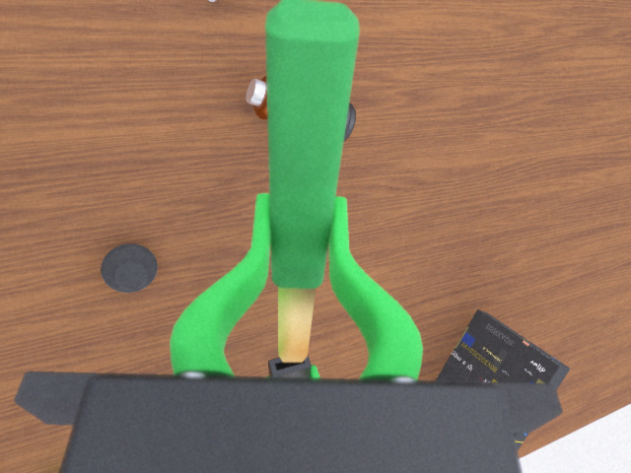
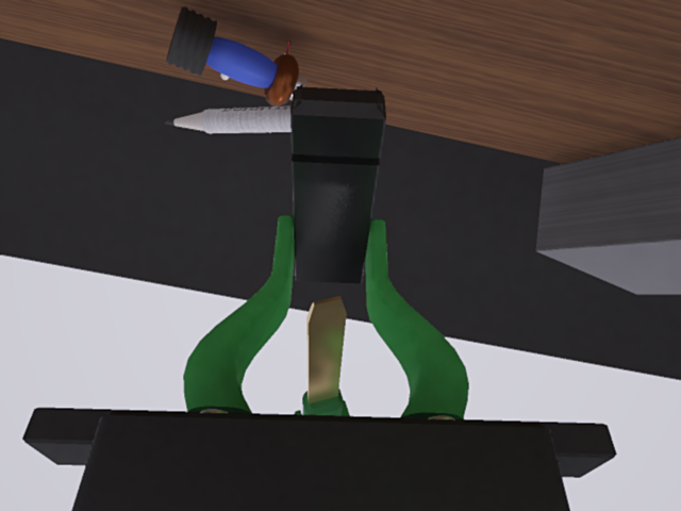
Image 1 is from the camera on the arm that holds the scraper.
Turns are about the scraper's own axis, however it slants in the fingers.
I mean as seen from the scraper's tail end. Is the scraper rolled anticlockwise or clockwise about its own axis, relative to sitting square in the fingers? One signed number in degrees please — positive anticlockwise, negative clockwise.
0.0
